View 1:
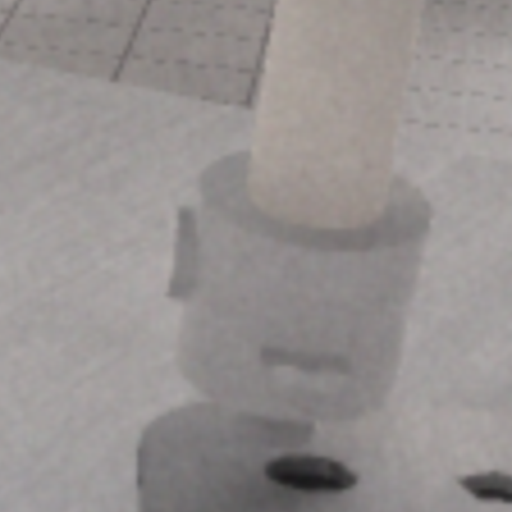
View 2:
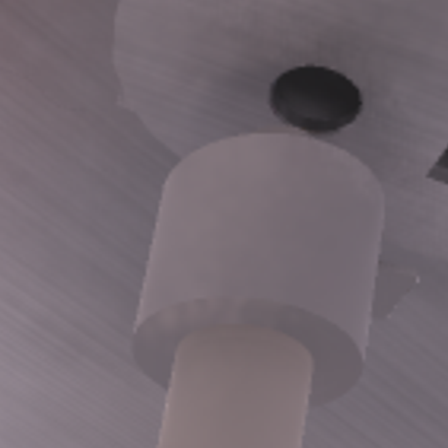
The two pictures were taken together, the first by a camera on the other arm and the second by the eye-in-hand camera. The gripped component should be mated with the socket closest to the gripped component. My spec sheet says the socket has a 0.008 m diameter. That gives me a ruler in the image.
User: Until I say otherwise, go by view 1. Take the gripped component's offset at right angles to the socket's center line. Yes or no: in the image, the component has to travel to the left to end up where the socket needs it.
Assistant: No
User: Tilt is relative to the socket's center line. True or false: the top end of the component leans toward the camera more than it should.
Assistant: True
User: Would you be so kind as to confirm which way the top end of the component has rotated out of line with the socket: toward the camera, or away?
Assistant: Toward
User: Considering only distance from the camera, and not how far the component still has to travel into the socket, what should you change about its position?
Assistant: Move it closer to the camera
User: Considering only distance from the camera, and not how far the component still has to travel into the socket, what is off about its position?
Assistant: It is too far from the camera
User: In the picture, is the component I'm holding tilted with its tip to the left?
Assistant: Yes
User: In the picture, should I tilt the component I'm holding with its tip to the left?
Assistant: No
